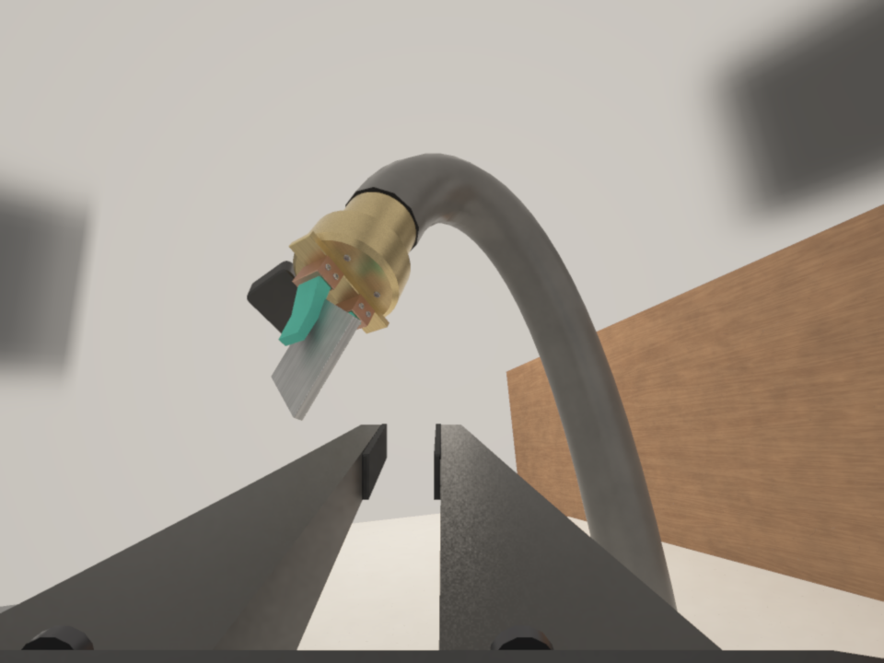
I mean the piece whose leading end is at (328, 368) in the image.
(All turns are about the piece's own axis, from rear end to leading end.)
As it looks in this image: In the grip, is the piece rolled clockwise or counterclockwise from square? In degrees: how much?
Counterclockwise, 18°
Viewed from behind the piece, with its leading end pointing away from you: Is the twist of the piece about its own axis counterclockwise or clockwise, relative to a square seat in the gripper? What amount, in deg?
Clockwise, 18°
